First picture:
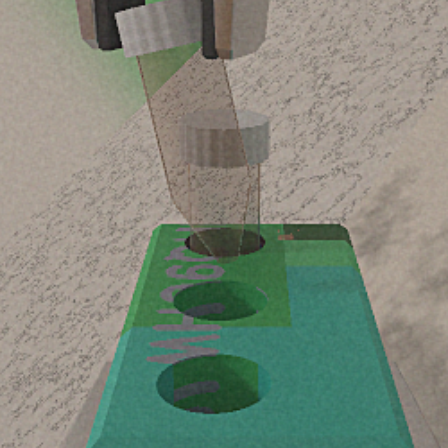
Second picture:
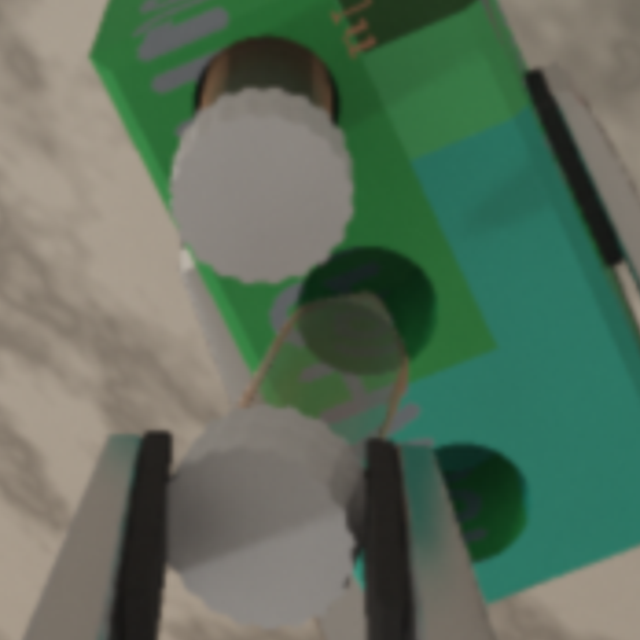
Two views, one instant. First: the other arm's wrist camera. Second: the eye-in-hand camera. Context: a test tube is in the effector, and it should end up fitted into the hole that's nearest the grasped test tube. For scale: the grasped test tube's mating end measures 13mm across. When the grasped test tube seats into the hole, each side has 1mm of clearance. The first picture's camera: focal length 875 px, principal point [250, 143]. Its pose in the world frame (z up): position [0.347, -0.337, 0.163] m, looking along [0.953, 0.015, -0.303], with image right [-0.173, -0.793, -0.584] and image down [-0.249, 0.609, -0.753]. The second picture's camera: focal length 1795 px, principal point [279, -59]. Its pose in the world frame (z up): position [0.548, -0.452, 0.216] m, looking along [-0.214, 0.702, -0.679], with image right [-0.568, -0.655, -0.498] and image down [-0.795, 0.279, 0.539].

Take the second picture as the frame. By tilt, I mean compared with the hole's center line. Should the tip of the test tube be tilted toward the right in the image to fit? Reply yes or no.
no
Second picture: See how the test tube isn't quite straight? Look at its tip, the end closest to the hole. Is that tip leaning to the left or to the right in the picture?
Right
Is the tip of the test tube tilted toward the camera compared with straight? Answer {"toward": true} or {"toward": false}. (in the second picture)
{"toward": false}
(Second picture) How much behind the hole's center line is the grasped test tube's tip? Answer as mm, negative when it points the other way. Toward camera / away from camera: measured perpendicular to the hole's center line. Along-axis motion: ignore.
-3
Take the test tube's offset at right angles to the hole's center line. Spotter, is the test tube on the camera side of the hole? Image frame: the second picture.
Yes
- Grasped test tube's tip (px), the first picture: [228, 260]
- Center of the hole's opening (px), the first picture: [220, 299]
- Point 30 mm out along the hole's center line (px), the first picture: [218, 112]
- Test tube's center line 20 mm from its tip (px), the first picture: [199, 138]
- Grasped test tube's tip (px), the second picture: [368, 307]
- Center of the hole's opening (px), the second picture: [367, 311]
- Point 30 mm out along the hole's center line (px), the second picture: [378, 471]
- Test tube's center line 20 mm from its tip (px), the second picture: [320, 405]
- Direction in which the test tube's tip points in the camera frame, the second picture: [0.26, -0.25, 0.93]
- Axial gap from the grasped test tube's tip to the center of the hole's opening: 5 mm
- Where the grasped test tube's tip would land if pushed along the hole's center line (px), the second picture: [366, 283]
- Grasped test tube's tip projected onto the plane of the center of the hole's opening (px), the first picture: [228, 291]
